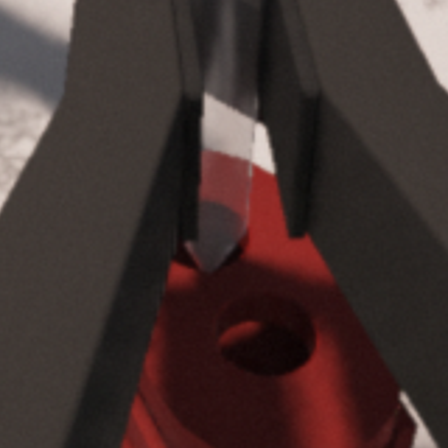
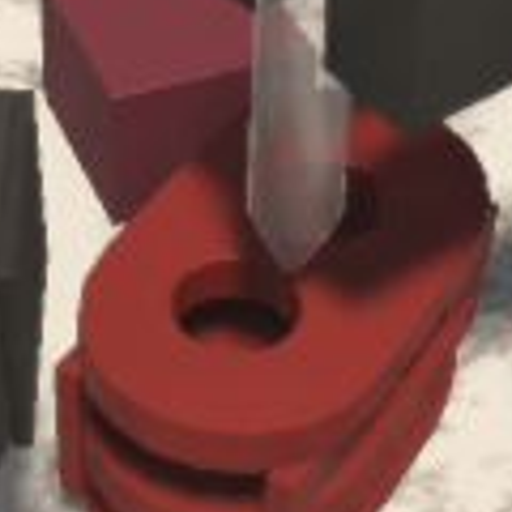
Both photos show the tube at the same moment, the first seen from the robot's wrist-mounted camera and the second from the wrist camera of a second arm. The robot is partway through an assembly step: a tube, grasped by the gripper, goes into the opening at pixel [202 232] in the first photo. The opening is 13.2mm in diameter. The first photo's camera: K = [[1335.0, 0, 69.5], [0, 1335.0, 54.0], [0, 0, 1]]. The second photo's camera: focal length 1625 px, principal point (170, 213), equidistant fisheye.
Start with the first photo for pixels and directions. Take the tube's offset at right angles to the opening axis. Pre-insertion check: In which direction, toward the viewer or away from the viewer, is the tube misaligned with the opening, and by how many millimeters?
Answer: Toward the viewer, 7.0 mm

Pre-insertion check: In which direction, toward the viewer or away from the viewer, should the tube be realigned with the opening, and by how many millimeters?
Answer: Away from the viewer, 7.0 mm

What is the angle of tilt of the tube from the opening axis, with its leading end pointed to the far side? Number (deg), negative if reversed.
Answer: -2

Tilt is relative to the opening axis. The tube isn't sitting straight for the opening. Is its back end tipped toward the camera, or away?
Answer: Away
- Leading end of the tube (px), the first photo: (208, 265)
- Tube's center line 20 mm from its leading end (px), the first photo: (214, 158)
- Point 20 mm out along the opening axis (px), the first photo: (209, 129)
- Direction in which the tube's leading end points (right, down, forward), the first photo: [0.02, 0.78, 0.63]
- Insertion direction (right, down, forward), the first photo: [0.02, 0.76, 0.65]
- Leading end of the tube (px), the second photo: (290, 265)
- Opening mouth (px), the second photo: (236, 302)
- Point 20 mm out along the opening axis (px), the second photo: (246, 155)
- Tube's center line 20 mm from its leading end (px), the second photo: (300, 120)
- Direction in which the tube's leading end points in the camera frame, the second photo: [0.00, 0.71, 0.70]
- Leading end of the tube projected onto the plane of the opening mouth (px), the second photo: (289, 272)
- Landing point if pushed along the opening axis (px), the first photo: (207, 271)

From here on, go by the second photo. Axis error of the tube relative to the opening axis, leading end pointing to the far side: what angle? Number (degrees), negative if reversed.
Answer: 1

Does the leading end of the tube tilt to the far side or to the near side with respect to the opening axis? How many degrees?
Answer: 1° to the far side
